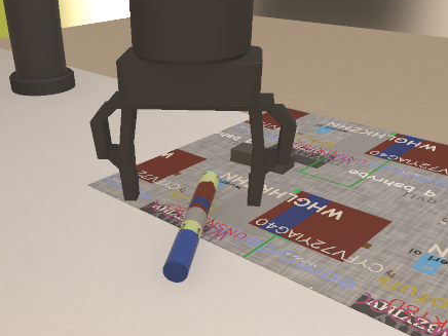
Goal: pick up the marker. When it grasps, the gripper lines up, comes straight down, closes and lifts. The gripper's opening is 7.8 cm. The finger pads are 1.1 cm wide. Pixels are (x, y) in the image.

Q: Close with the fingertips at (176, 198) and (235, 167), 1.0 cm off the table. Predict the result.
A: It slips out as the fingers close.
